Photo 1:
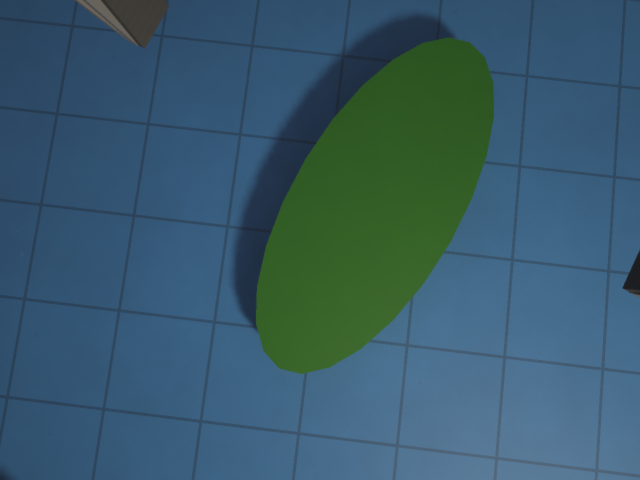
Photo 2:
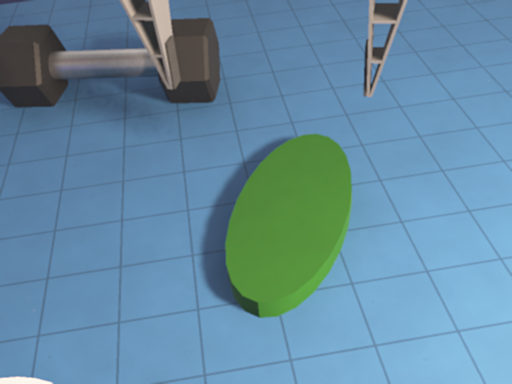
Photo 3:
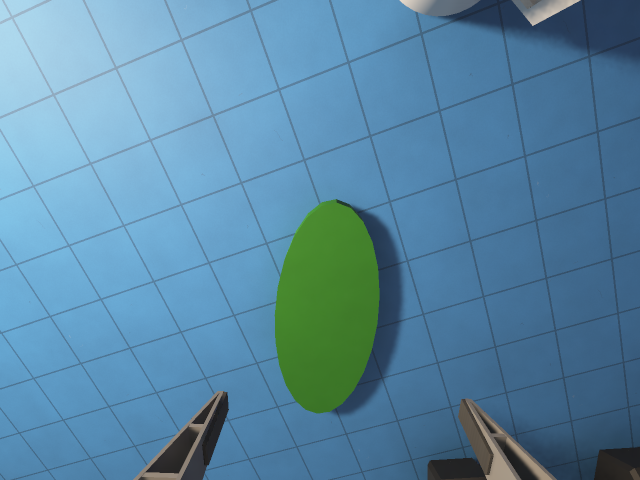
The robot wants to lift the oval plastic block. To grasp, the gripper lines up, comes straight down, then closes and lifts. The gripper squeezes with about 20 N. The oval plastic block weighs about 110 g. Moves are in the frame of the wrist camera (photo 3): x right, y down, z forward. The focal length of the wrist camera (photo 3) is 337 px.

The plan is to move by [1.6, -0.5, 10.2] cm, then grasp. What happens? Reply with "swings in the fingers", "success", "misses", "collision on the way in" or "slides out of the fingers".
collision on the way in

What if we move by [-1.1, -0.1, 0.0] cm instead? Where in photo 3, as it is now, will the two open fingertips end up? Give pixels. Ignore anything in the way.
[202, 397] and [433, 404]

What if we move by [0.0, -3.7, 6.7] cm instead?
[256, 294] and [416, 298]
